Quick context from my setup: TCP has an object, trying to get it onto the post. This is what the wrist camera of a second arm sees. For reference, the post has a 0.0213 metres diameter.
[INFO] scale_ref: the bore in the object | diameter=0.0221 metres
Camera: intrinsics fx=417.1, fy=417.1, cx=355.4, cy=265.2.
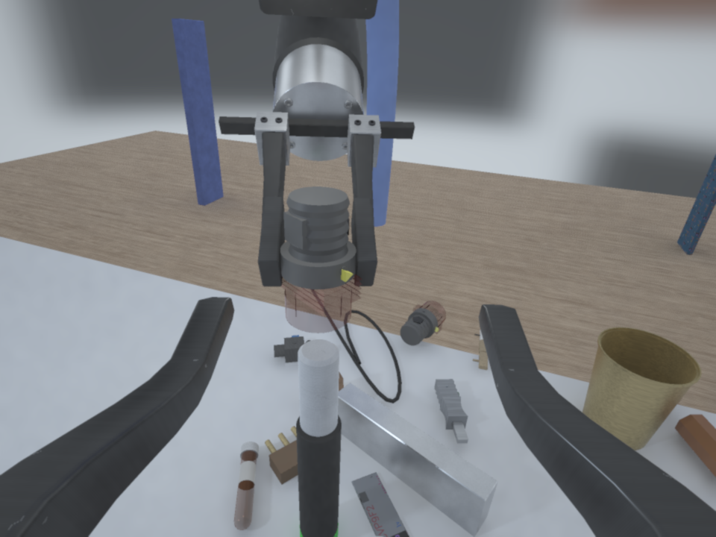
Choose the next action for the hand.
It's lined up and straight, so guide it straight on.
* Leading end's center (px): [318, 313]
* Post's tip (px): [318, 349]
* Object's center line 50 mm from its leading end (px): [318, 216]
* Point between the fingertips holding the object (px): [318, 274]
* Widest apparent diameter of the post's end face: 34 px
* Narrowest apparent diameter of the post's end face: 22 px
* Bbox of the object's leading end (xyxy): [285, 296, 351, 333]
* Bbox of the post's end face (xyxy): [301, 339, 335, 361]
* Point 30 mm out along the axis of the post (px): [318, 300]
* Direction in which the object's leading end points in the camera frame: [-0.04, 0.88, 0.47]
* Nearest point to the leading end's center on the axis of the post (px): [318, 313]
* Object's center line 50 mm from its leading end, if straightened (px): [318, 216]
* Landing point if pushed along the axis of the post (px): [318, 349]
